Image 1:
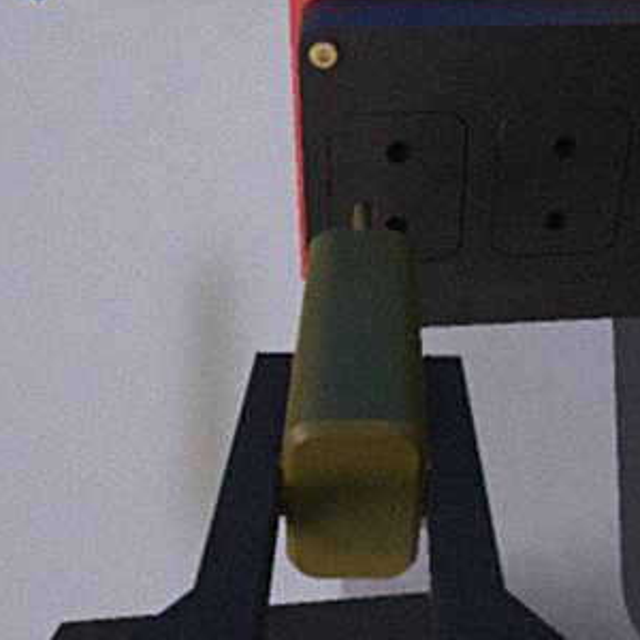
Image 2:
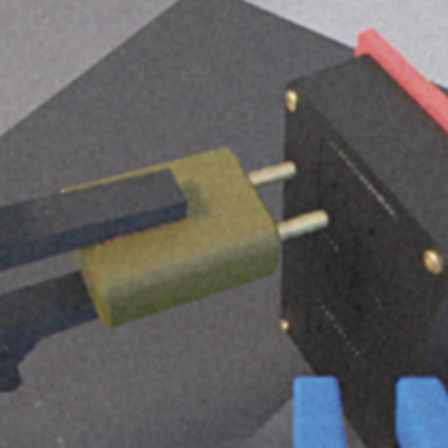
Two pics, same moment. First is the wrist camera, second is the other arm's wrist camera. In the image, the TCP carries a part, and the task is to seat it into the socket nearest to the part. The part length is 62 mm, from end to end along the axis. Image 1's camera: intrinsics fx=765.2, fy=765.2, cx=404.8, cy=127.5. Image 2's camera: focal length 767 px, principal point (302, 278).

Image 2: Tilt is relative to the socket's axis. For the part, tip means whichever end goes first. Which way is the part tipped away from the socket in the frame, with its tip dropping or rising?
dropping

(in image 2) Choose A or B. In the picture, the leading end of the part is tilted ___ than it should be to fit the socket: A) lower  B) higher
A

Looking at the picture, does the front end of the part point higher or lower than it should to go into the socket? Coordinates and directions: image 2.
lower

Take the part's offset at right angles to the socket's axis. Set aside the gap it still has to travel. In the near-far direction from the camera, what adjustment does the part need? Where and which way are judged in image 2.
Move it farther from the camera.

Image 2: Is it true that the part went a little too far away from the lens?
No

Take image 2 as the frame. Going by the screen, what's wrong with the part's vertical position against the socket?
It's high

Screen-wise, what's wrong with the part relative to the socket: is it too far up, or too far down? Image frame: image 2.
It's too far up on the screen.

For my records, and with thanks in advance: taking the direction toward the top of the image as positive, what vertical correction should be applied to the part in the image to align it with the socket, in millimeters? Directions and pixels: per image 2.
-10.3 mm
